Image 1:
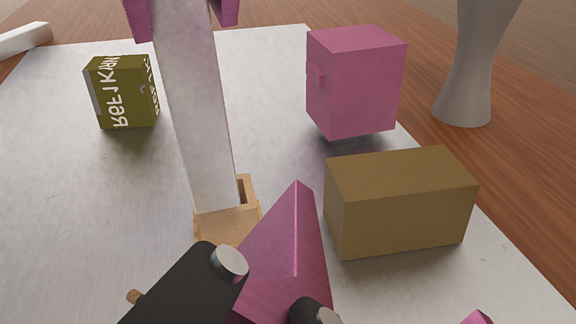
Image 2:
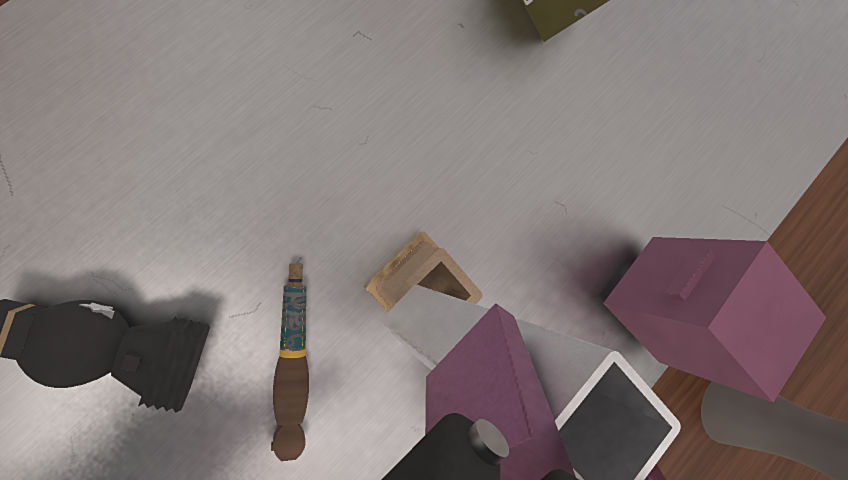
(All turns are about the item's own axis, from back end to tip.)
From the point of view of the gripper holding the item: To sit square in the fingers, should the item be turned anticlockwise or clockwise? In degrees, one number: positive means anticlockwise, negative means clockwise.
11

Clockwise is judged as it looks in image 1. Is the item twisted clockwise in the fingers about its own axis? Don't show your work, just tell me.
Yes
